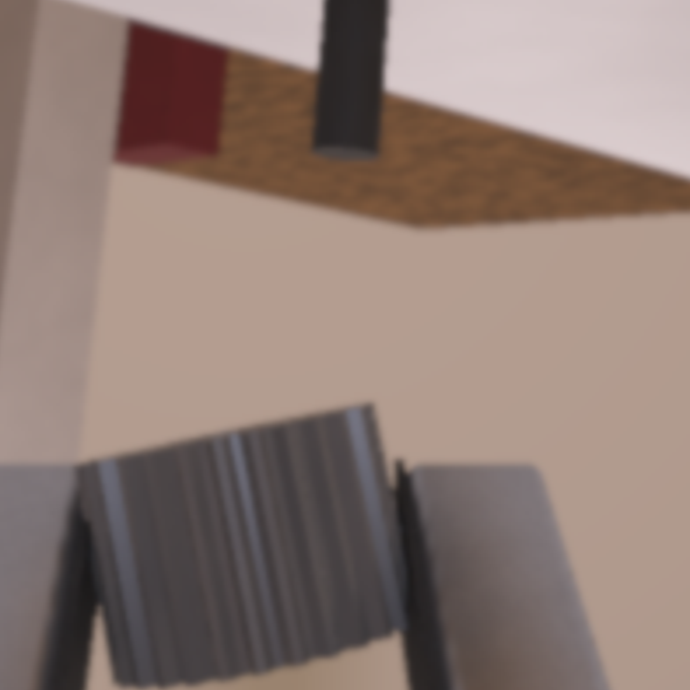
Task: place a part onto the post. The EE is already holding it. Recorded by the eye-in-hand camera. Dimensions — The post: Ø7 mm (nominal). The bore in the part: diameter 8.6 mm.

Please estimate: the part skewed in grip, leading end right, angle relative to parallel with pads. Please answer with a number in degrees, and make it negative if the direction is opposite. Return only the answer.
-12
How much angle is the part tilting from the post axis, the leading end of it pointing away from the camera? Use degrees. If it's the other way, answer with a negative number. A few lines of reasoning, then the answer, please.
If it were straight, the part would be seen about 89° from end-on
It's seen about 91° from end-on
Its tail end leans 91 - 89 = 2° away from the camera, so its leading end points towards the camera
Answer: -2
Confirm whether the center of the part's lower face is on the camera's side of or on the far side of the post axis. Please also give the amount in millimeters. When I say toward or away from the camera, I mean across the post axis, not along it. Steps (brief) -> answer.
Leading end at (224, 433), post at (344, 154)
Gap along the axis ≈ 28.8 mm
Pushed straight on, it lands at (253, 111)
Its miss has a component of 34.9 px towards the camera
Scale that way ≈ 1.98 px/mm
Offset = 34.9 / 1.98 = 17.6 mm
Answer: Camera's side, 17.6 mm
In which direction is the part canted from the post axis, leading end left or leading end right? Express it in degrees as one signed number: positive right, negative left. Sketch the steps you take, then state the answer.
Leading end at (224, 433)
10 mm back along its center line: (247, 549)
If it were straight, that would be at (213, 552)
The difference has a component of 33.2 px right
At about 11.61 px/mm, that's 33.2 / 11.61 = 2.9 mm
Its tail end leans asin(2.9 / 10) = 17° that way, so its leading end points left
Answer: -17
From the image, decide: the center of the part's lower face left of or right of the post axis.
Left
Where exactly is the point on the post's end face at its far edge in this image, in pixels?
(343, 160)
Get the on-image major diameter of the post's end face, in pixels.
69 px
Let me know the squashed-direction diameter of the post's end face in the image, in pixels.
13 px
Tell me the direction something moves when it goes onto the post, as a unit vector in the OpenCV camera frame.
[0.09, -0.97, 0.23]
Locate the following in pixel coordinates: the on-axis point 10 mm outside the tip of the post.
(337, 252)
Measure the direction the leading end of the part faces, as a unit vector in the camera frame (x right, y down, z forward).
[-0.20, -0.96, 0.19]
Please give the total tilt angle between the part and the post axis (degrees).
17°
